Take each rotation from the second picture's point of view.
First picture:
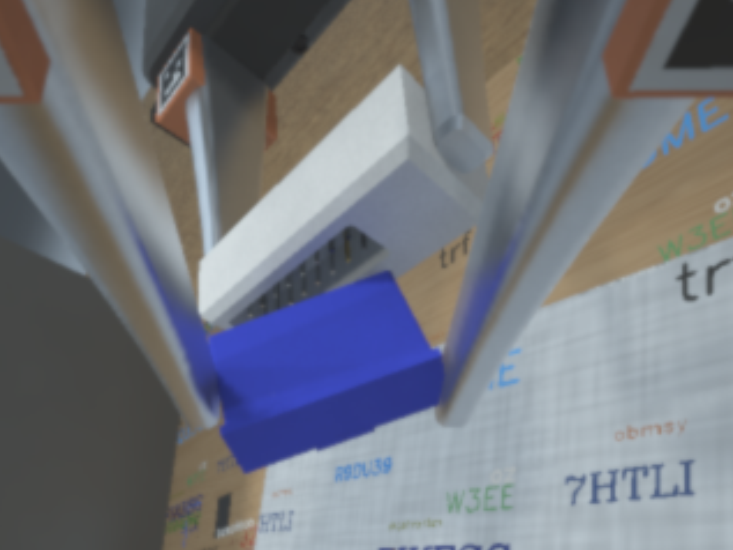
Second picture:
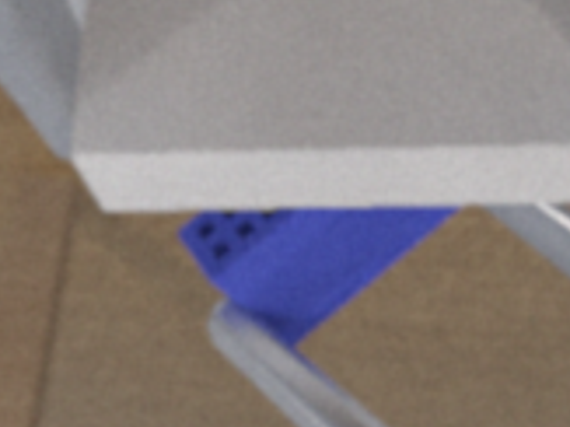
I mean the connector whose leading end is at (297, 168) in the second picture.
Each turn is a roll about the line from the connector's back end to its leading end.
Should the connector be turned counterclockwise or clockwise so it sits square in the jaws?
counterclockwise
